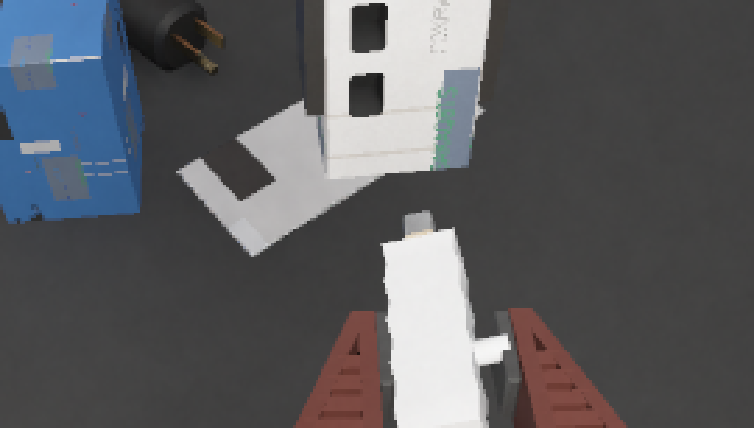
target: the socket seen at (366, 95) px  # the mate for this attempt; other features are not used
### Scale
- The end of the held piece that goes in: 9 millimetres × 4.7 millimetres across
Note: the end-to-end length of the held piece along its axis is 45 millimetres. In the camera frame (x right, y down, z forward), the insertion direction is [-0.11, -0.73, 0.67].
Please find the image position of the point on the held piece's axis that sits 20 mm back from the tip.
(432, 318)
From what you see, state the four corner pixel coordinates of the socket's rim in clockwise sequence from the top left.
(349, 74), (385, 71), (382, 115), (349, 118)
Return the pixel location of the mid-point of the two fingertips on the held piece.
(440, 329)
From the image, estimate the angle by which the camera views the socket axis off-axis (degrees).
44
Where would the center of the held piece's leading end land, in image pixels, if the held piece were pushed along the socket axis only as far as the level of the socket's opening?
(399, 134)
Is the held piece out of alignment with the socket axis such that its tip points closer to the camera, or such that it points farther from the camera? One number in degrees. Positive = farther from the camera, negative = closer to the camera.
12
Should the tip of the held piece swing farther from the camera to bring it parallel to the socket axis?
No
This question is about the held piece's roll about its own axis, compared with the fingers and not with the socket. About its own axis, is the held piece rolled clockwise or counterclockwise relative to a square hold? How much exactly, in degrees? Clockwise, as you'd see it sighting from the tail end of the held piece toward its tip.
16 degrees counterclockwise
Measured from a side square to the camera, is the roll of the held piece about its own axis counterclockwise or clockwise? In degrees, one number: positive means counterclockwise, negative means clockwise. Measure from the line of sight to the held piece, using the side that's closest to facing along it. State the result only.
7
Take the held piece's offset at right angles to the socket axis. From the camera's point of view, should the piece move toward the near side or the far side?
Toward the near side.
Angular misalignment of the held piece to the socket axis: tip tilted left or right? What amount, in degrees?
4 degrees right
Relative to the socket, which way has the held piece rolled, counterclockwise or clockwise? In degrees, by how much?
15 degrees counterclockwise
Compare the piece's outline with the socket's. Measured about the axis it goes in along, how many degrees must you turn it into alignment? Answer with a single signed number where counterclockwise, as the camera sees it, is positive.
-15 degrees
